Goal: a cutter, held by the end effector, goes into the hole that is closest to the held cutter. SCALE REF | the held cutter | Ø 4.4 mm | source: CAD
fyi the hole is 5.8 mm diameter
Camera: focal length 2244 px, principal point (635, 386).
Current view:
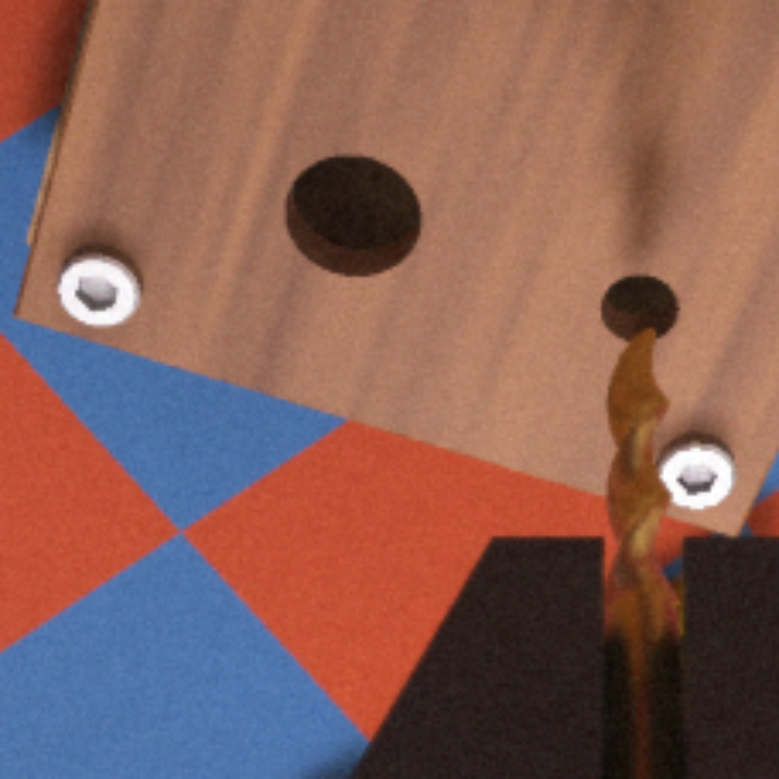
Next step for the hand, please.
It's lined up and straight, so push it straight in.
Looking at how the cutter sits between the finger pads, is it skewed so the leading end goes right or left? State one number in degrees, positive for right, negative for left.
-0.3
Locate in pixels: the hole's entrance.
(639, 309)
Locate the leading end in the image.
(638, 351)
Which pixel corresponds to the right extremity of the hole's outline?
(679, 309)
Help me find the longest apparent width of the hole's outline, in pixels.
79 px
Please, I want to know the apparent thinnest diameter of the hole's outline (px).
68 px
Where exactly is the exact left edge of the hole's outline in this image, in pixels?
(600, 309)
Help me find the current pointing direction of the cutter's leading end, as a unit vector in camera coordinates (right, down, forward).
[-0.01, -0.53, 0.85]
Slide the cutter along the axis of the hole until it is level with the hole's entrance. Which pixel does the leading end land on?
(638, 308)
